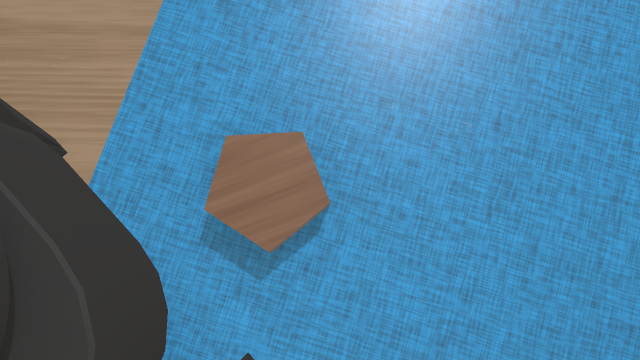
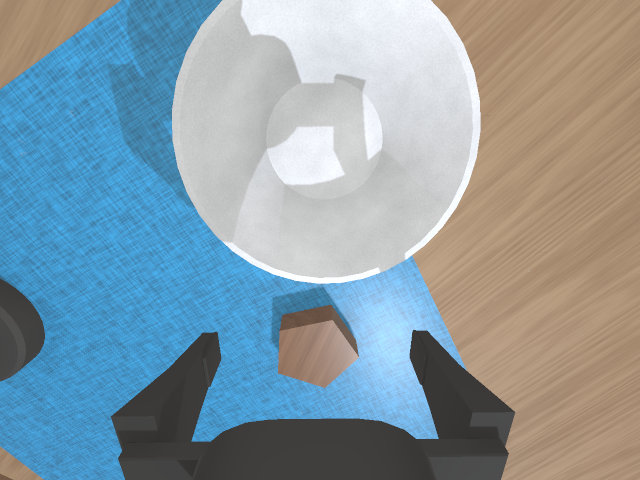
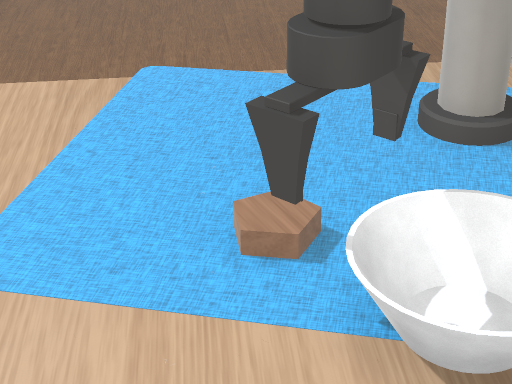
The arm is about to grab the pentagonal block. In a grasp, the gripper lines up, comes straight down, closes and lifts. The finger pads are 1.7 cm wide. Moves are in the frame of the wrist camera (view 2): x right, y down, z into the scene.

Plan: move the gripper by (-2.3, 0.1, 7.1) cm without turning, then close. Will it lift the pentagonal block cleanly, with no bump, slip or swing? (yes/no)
no

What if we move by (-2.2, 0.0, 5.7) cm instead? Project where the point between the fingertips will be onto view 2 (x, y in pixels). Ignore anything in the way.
(285, 317)

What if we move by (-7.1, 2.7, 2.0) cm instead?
(192, 379)

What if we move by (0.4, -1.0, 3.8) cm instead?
(322, 309)

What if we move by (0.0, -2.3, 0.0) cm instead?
(315, 299)
